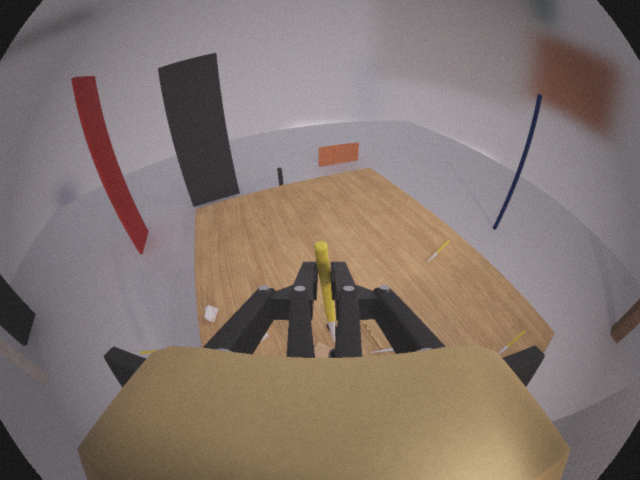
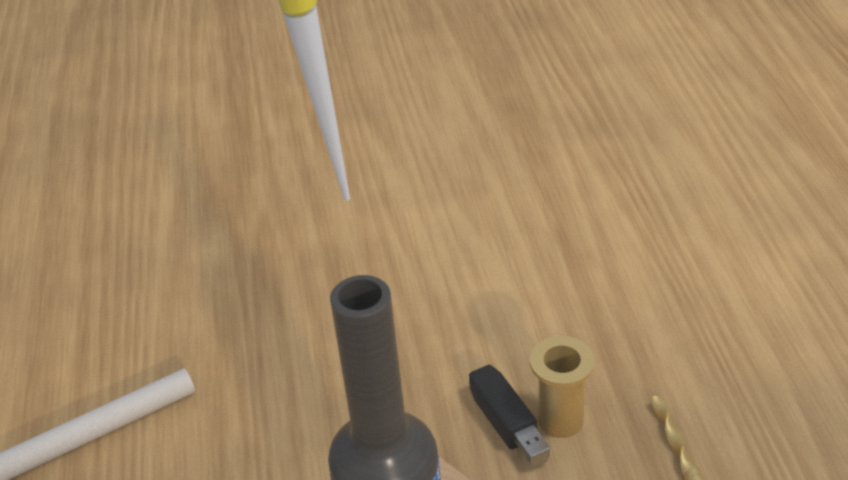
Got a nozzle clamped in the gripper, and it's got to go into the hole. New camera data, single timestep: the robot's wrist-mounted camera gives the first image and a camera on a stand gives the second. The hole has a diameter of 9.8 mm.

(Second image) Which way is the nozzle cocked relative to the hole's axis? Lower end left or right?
right
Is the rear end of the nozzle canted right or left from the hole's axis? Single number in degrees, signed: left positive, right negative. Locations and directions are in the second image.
5
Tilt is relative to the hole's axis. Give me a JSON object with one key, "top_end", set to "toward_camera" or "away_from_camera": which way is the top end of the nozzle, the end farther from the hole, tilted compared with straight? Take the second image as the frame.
{"top_end": "away_from_camera"}
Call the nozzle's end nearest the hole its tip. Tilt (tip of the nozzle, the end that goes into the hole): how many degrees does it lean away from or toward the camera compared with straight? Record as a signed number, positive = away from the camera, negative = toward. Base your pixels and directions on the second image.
-2°
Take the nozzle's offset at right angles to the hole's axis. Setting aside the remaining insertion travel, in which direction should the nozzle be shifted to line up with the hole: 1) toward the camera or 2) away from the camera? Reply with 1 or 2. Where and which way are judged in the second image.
1
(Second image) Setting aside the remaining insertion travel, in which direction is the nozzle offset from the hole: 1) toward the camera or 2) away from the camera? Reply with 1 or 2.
2
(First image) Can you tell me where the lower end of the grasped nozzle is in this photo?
x=334, y=341
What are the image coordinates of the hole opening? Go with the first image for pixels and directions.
x=335, y=354
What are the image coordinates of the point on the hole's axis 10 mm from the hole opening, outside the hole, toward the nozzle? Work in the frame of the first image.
x=335, y=350
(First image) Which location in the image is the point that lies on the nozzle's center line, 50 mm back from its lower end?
x=330, y=315
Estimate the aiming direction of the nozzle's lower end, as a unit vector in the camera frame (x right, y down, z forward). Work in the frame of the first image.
[0.11, 0.74, 0.66]
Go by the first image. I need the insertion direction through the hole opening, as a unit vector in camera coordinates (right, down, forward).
[0.02, 0.75, 0.66]
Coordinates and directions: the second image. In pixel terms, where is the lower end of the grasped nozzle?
x=347, y=198
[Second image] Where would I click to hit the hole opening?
x=360, y=294
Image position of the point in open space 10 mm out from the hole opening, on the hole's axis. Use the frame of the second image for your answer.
x=355, y=261
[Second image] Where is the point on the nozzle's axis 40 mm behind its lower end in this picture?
x=305, y=32
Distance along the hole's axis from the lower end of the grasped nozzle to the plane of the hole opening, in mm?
24 mm
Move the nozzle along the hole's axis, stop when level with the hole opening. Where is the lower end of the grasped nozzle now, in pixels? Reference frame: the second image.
x=358, y=280
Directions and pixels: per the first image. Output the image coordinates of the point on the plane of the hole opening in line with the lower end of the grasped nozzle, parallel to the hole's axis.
x=333, y=350
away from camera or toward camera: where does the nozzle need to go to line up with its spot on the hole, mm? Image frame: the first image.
toward camera, 4 mm
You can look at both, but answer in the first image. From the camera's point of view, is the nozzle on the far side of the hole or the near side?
The far side
